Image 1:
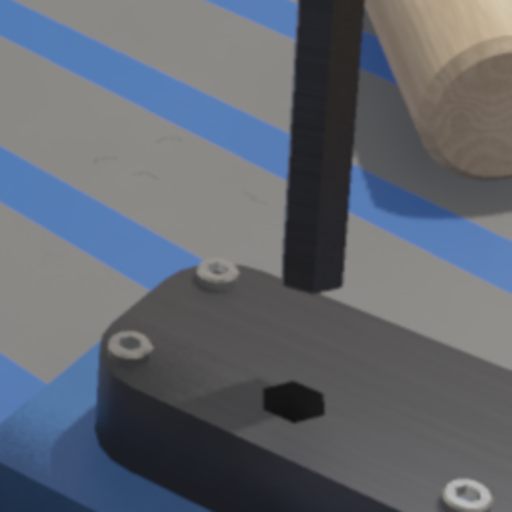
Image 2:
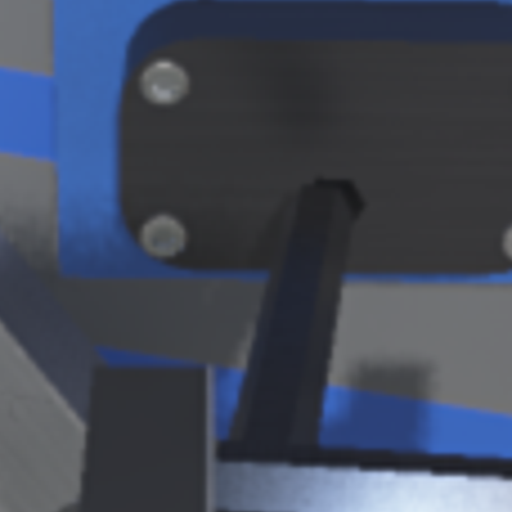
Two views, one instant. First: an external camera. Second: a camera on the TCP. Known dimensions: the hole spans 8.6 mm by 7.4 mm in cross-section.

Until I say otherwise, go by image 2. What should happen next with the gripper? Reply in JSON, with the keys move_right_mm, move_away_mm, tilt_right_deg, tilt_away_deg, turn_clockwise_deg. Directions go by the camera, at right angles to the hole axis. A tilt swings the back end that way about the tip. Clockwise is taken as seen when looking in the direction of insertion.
{"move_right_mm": 1.7, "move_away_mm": 6.3, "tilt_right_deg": 6, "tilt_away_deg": 8, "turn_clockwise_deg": 1}
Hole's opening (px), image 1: (293, 401)
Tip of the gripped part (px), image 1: (311, 282)
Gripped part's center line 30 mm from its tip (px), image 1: (327, 44)
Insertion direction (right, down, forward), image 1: [0.03, 0.81, 0.58]
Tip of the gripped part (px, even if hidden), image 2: (319, 212)
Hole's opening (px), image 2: (332, 205)
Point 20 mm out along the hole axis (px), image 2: (341, 283)
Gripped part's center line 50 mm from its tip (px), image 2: (282, 392)
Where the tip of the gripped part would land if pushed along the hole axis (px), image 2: (313, 162)
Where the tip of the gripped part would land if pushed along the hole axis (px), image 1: (299, 370)
